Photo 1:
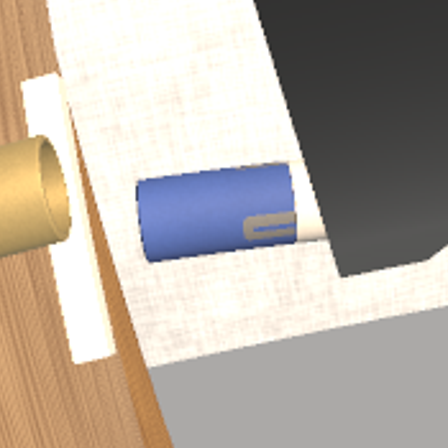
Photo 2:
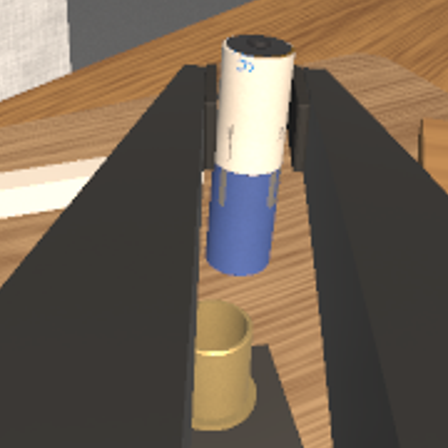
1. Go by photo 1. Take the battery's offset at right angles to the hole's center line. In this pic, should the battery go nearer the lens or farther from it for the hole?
Nearer

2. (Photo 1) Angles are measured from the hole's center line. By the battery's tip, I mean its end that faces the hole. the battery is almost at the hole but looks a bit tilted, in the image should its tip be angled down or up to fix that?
its tip should be angled down.

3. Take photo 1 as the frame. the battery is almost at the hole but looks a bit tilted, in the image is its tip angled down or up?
its tip is angled up.

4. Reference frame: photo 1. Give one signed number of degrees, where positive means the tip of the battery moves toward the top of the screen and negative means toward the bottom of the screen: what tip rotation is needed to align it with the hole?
-5

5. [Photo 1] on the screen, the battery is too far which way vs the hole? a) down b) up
a

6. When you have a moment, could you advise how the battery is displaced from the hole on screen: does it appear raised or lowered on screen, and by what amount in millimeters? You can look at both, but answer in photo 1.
Lowered, 9 mm
